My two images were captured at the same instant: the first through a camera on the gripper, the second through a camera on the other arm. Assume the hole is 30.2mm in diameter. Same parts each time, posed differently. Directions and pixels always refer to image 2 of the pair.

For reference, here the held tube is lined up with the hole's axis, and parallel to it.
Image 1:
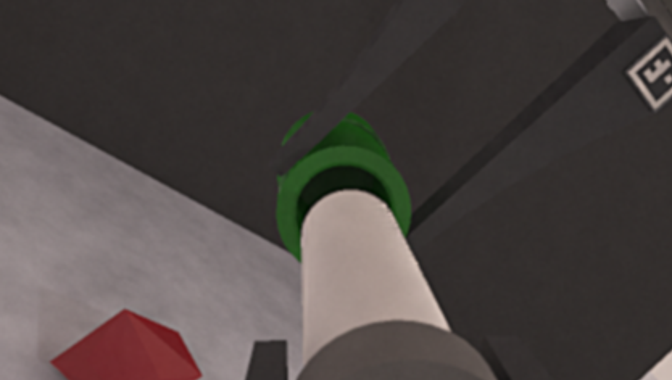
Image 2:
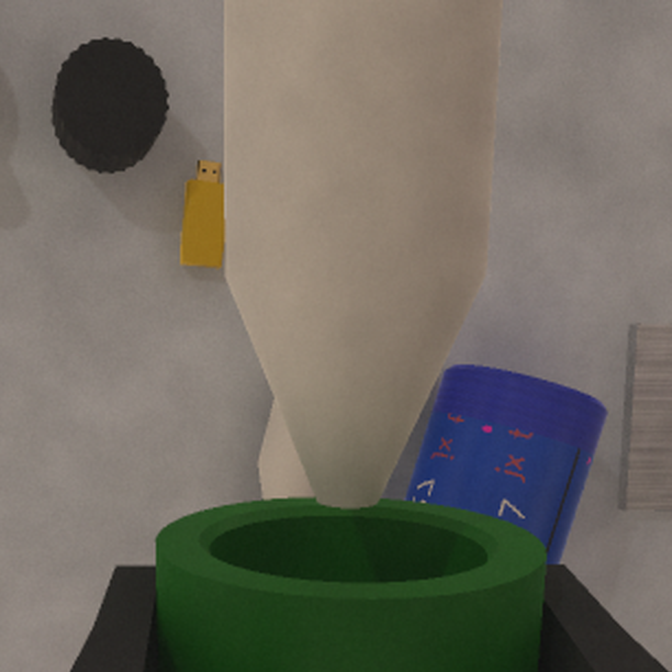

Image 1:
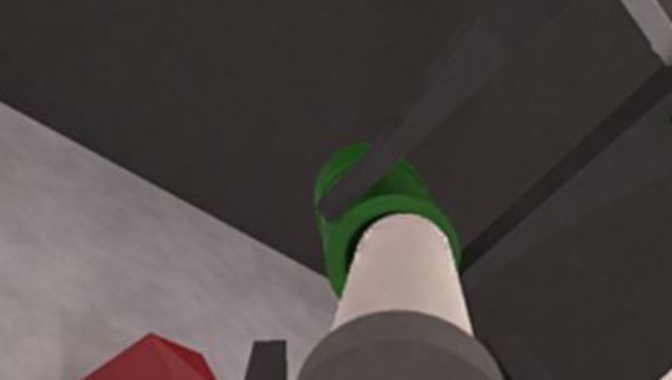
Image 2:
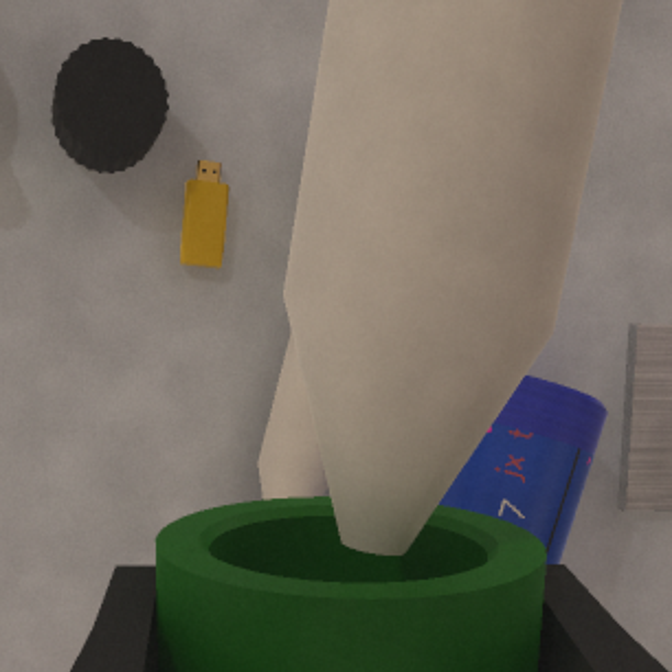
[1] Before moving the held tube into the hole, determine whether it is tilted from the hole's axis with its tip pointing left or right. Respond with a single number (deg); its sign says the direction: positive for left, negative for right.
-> 8
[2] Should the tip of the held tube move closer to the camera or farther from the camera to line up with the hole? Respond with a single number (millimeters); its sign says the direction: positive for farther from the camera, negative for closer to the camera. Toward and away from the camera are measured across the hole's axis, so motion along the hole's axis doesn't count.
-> 5.8
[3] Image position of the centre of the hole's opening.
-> [346, 538]
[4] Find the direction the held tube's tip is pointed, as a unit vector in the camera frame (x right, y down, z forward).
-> [-0.15, 0.97, 0.19]
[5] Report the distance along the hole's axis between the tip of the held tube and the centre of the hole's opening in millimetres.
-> 0.7 mm

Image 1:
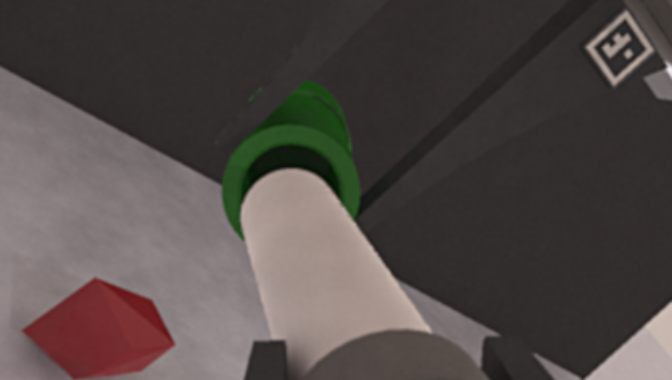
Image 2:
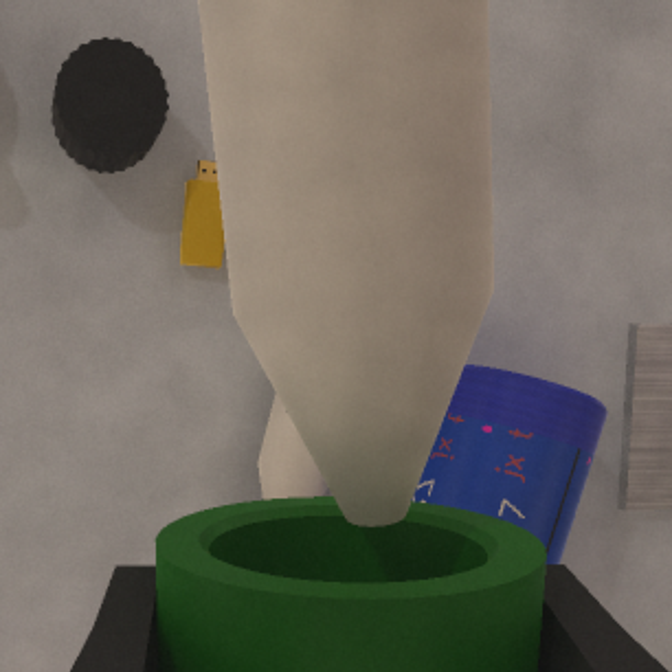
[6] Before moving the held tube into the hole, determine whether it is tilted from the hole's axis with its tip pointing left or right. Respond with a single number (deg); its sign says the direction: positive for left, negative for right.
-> -6
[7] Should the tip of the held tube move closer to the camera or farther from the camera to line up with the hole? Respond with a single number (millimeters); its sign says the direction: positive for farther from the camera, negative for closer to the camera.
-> -2.3
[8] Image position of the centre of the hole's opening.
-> [346, 538]
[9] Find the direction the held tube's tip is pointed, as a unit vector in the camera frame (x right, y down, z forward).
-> [0.12, 0.93, 0.35]
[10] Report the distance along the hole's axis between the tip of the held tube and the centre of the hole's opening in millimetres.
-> 2.1 mm

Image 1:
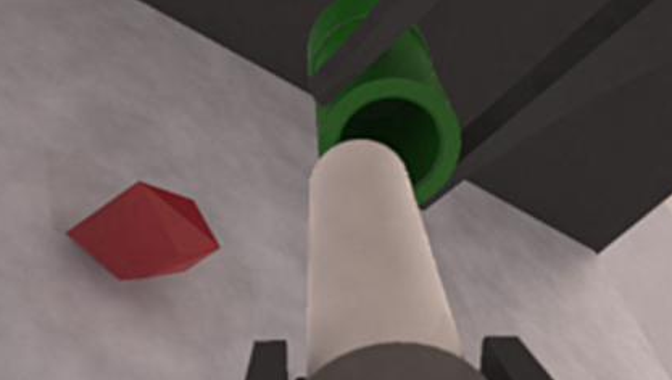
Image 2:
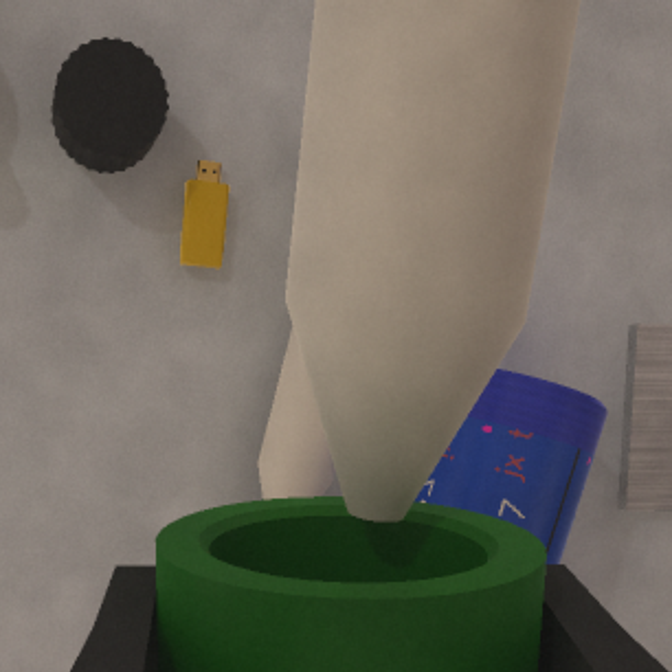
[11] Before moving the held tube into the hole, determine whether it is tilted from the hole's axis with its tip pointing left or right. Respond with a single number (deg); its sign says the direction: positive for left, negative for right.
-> 5
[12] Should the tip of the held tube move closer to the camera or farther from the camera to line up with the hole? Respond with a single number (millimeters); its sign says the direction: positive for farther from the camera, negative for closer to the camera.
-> -10.0
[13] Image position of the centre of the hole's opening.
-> [346, 538]
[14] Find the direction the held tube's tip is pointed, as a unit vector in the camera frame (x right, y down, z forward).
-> [-0.08, 0.95, 0.30]
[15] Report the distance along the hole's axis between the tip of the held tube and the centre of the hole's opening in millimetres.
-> 0.5 mm
